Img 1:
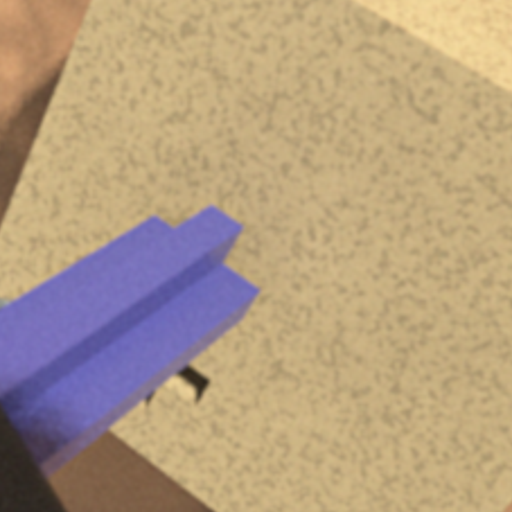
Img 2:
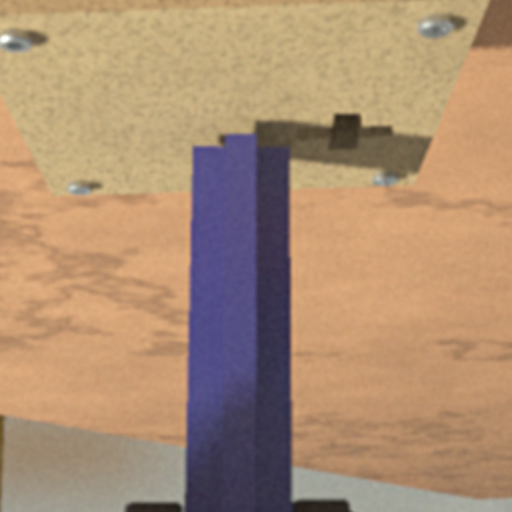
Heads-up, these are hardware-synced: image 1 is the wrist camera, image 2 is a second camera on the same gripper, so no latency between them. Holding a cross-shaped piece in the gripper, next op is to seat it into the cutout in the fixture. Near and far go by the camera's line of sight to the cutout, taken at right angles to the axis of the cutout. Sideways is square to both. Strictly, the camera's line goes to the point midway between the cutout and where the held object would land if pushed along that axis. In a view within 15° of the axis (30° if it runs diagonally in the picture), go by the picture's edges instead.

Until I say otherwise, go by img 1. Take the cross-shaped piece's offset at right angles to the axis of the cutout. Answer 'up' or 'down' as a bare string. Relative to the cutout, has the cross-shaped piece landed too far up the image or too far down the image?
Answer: up

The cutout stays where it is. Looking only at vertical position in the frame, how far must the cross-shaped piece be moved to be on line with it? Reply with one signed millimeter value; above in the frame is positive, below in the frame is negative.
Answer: -5.0 mm

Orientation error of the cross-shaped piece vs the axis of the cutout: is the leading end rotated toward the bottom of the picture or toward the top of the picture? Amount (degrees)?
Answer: 0.9° down

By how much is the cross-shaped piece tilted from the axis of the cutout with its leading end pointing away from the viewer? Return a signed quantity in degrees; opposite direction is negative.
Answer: 1.8

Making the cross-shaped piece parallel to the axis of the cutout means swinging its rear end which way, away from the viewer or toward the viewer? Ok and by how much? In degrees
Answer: 1.8° away

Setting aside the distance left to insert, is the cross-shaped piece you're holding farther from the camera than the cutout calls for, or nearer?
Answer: Nearer

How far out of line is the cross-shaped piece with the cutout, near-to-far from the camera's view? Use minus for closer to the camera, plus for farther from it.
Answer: -14.9 mm

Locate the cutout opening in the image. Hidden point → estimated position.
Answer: (153, 357)

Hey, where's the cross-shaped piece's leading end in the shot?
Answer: (198, 266)

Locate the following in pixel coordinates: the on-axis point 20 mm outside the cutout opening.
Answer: (63, 430)

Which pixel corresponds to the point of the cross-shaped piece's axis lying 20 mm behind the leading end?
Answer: (106, 331)

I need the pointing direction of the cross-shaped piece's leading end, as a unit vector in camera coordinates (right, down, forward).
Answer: [0.60, -0.37, 0.71]

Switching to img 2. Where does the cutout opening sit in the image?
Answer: (345, 132)

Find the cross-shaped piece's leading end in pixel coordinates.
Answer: (241, 151)

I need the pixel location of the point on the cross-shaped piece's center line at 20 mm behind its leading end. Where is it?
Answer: (240, 281)

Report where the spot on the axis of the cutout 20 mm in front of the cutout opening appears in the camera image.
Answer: (353, 261)

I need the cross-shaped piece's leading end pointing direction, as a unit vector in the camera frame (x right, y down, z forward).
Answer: [0.02, -0.95, 0.32]

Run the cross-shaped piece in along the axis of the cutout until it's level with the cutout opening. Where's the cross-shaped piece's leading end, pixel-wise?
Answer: (240, 135)

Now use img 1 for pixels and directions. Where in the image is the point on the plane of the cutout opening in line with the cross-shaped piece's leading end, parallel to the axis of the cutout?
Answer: (209, 258)
